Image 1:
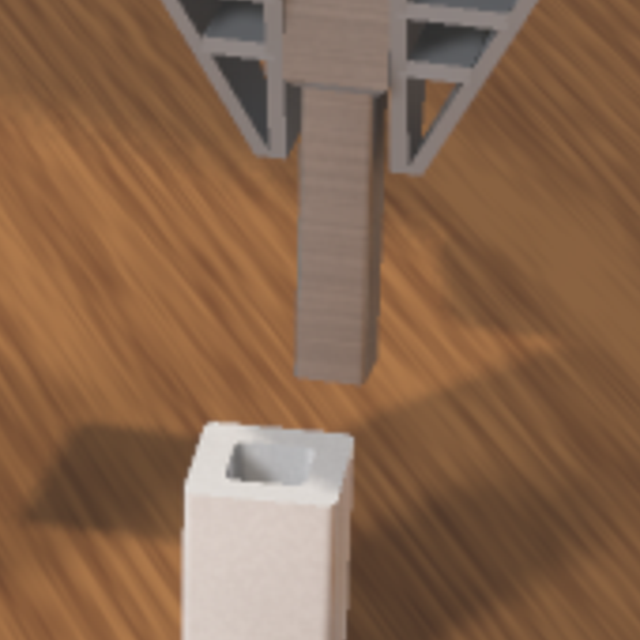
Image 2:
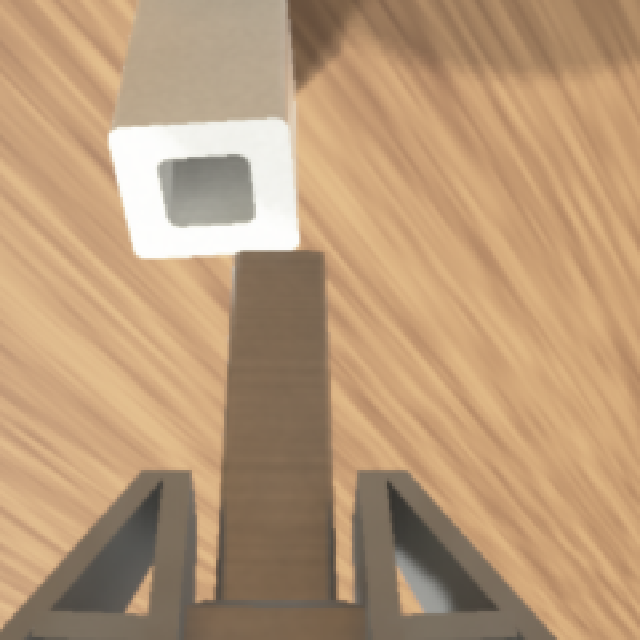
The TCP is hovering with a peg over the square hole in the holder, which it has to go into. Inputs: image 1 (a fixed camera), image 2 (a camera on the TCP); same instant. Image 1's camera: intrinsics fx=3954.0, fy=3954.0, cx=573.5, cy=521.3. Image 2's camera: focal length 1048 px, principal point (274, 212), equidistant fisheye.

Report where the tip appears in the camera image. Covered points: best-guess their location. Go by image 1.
(336, 366)
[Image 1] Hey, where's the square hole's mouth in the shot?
(270, 463)
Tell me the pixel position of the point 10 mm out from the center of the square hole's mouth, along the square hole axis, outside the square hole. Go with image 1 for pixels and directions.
(272, 373)
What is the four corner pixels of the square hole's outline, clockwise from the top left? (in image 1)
(235, 440), (315, 448), (305, 486), (223, 479)
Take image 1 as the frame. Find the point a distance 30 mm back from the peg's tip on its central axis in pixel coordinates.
(345, 77)
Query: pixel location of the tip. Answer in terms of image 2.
(279, 283)
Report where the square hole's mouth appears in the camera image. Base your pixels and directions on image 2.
(207, 192)
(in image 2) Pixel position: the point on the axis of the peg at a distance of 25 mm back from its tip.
(276, 560)
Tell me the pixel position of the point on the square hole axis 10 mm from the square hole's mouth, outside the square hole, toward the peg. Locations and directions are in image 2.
(201, 274)
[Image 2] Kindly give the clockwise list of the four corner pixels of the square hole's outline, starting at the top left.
(154, 159), (249, 153), (257, 223), (168, 228)
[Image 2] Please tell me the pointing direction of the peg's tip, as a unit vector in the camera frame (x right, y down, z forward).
[0.01, -0.65, 0.76]
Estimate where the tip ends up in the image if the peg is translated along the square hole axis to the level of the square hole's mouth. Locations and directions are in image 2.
(279, 188)
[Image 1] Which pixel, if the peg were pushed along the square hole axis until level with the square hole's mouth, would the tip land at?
(332, 469)
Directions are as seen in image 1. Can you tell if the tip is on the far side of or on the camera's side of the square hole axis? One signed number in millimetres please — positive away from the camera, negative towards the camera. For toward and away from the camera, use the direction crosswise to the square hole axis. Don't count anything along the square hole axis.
-0.8
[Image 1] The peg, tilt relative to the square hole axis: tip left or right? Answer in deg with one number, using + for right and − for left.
0
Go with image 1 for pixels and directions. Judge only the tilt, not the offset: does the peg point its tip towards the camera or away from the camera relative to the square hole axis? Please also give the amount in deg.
towards, 2°
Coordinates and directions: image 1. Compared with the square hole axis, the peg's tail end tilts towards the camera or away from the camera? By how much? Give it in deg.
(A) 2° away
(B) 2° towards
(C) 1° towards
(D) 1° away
A
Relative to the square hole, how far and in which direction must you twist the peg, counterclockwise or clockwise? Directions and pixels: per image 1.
Twist it 5° counterclockwise.
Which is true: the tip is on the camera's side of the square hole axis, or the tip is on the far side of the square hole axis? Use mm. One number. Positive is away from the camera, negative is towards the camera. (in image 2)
-0.7
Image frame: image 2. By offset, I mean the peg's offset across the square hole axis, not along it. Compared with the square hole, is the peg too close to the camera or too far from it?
Too close
